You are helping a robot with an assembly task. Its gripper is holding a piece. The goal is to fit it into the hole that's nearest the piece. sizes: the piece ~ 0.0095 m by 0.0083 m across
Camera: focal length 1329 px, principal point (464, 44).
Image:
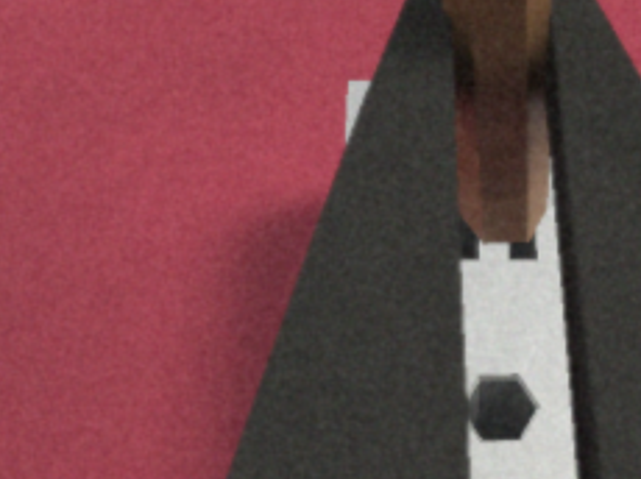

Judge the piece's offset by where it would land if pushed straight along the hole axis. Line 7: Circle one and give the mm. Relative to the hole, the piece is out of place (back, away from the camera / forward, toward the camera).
Back, away from the camera, 1.3 mm
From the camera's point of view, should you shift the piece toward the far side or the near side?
The near side
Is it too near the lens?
No
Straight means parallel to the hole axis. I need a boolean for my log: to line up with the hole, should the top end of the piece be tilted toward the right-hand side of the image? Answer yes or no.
yes
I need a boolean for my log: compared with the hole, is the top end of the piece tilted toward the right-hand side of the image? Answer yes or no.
no
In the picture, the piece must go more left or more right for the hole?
More right
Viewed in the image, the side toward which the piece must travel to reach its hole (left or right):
Right
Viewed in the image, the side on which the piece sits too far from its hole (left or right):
Left
